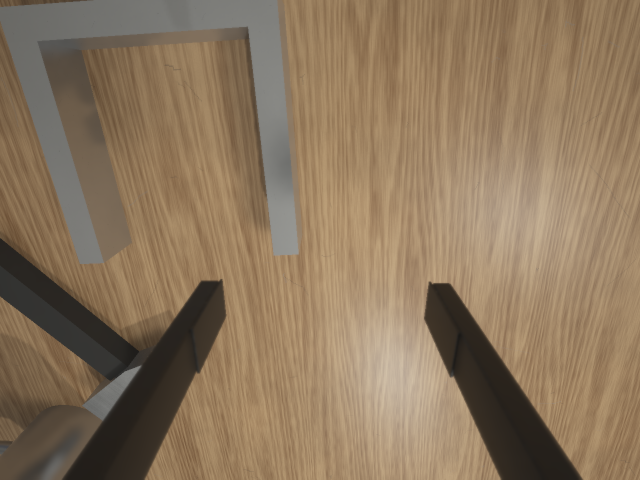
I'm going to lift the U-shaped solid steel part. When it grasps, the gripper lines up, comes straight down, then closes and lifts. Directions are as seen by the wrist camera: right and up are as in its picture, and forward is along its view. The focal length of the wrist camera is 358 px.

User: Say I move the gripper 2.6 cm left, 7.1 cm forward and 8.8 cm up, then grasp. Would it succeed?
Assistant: No

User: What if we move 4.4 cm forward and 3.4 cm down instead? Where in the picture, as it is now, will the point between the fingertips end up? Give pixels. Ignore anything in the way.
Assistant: (323, 359)

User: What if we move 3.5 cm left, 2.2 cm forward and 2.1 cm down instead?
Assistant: (233, 343)

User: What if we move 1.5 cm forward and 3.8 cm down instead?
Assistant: (324, 396)

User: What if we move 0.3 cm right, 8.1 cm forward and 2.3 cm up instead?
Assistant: (328, 233)
